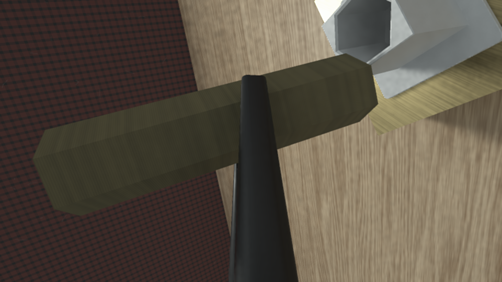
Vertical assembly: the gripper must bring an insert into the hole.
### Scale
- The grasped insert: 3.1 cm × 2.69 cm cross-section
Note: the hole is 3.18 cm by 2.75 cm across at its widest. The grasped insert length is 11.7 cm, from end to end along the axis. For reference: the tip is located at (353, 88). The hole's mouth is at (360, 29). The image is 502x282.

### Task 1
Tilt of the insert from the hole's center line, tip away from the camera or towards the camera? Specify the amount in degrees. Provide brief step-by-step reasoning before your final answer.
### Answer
Tip at (353, 88)
50 mm back along its center line: (248, 119)
If it were straight, that would be at (256, 114)
The difference has a component of 11.5 px away from the camera
At about 1.21 px/mm, that's 11.5 / 1.21 = 9.5 mm
Its tail end leans asin(9.5 / 50) = 11° that way, so its tip points towards the camera
=> 11° towards

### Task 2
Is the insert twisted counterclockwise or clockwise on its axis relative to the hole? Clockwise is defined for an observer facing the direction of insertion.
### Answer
Counterclockwise

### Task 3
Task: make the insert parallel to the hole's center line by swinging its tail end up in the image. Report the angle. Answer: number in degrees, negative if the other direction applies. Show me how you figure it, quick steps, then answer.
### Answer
Tip at (353, 88)
50 mm back along its center line: (248, 119)
If it were straight, that would be at (256, 114)
The difference has a component of 6.0 px down in the image
At about 2.61 px/mm, that's 6.0 / 2.61 = 2.3 mm
Its tail end leans asin(2.3 / 50) = 3° that way, so its tip points up in the image
=> 3

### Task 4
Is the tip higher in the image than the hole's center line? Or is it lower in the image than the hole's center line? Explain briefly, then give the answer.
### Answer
Tip at (353, 88), hole at (360, 29)
Gap along the axis ≈ 8.7 mm
Pushed straight in, it lands at (366, 84)
Its miss has a component of 55.5 px down in the image
Scale that way ≈ 2.29 px/mm
Offset = 55.5 / 2.29 = 24.2 mm
=> Lower

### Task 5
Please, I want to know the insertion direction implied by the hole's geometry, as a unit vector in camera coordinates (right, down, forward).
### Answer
[0.86, -0.28, 0.43]

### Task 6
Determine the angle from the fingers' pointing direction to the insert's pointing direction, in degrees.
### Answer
70

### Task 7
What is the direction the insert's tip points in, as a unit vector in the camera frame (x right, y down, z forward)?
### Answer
[0.92, -0.30, 0.24]

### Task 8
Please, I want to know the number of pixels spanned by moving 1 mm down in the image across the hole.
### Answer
2.4
